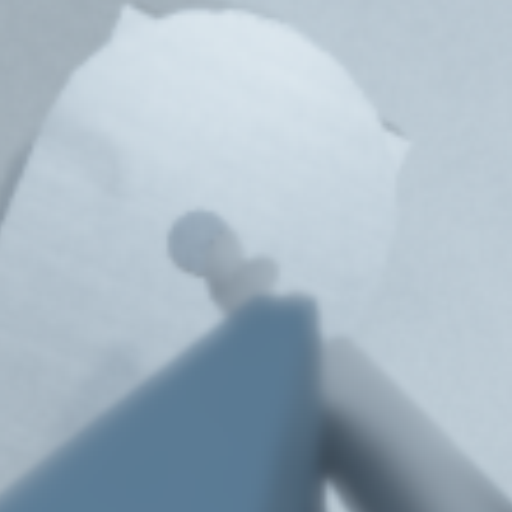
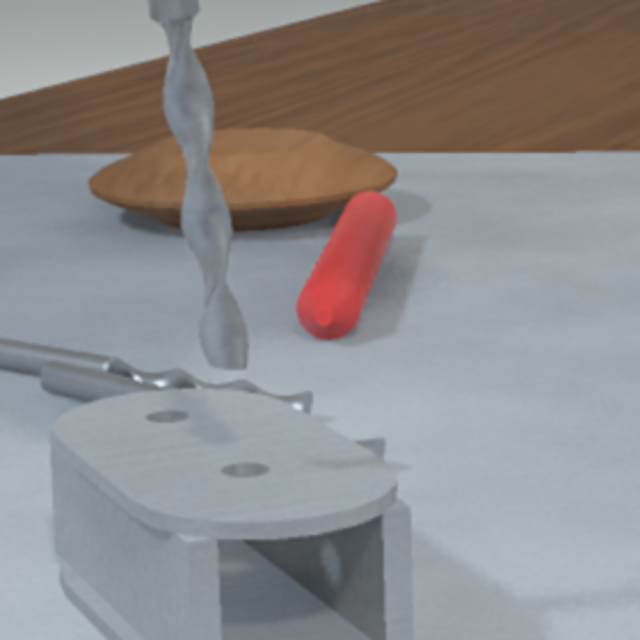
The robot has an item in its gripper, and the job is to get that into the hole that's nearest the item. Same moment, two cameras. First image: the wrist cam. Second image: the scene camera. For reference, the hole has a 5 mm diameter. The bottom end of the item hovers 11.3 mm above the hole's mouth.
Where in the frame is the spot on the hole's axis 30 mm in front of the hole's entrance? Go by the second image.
(234, 174)
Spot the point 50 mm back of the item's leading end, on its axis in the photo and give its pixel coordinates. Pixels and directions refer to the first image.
(402, 481)
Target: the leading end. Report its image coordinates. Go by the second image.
(227, 365)
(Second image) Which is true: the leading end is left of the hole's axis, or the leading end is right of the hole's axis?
Left
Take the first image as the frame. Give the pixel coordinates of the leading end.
(230, 263)
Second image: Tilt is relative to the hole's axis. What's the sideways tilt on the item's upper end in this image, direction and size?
Left, 6°
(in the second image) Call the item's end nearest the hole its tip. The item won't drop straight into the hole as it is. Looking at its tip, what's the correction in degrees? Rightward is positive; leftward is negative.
-6°
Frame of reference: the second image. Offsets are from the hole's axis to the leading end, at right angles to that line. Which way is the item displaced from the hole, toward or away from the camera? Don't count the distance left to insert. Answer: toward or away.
toward
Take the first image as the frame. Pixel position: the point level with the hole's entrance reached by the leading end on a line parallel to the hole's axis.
(233, 237)
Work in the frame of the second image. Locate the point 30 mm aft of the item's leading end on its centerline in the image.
(183, 71)
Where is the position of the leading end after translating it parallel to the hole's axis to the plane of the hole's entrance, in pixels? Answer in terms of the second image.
(232, 476)
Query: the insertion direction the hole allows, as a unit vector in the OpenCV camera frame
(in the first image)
[-0.10, -0.27, 0.96]
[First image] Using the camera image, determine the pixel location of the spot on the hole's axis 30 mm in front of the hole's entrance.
(180, 328)
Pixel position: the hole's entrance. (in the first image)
(201, 243)
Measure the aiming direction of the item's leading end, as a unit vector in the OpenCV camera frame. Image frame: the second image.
[0.14, 0.95, 0.26]
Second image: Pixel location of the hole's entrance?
(245, 470)
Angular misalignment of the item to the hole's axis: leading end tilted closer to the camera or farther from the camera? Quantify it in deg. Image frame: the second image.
Farther, 6 degrees
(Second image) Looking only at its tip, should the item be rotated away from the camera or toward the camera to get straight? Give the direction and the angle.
Toward the camera, 6°
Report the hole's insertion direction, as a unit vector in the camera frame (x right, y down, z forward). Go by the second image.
[0.04, 0.99, 0.16]
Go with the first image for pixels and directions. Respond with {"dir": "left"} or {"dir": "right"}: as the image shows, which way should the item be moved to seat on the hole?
{"dir": "left"}
